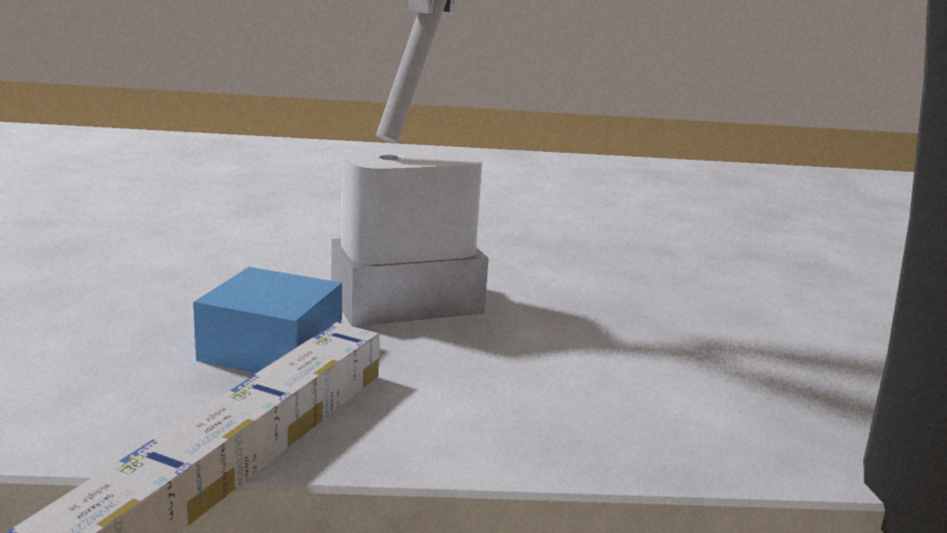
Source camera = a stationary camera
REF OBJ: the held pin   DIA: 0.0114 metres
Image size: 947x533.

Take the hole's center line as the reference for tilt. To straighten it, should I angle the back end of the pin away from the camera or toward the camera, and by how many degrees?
Toward the camera, 22 degrees
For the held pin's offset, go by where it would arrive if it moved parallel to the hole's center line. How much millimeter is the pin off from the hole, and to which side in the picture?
2 mm to the left
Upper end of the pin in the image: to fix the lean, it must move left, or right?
left
